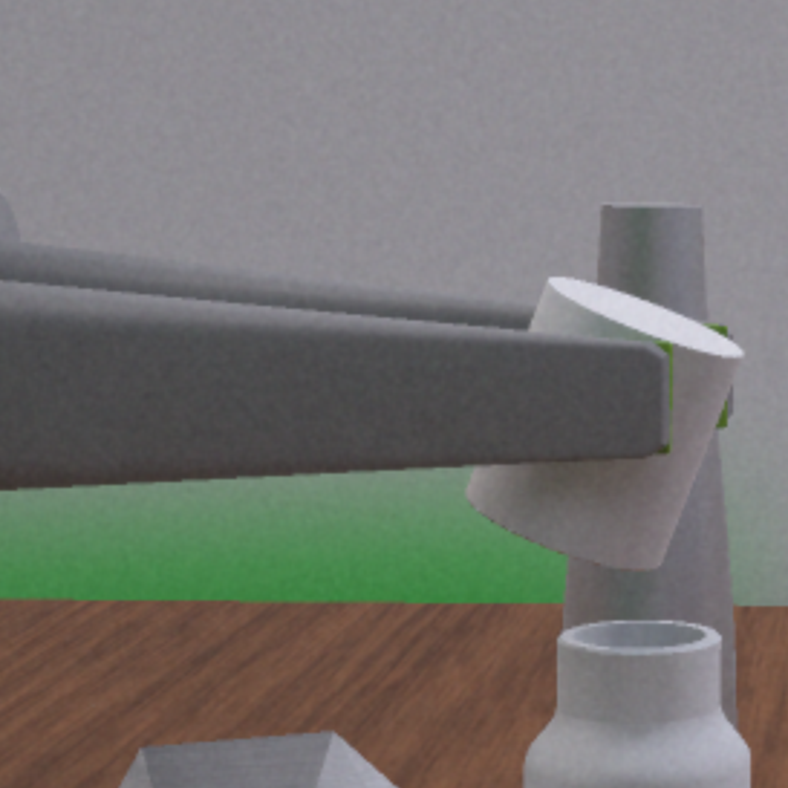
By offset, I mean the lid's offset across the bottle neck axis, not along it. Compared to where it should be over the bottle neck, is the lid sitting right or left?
left
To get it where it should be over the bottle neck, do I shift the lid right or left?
right
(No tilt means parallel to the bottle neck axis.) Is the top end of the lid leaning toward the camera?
Yes
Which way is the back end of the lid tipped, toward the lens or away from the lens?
Toward the lens
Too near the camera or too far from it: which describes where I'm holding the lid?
Too near the camera.
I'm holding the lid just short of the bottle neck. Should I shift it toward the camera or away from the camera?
I should shift it away from the camera.
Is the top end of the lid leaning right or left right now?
Right
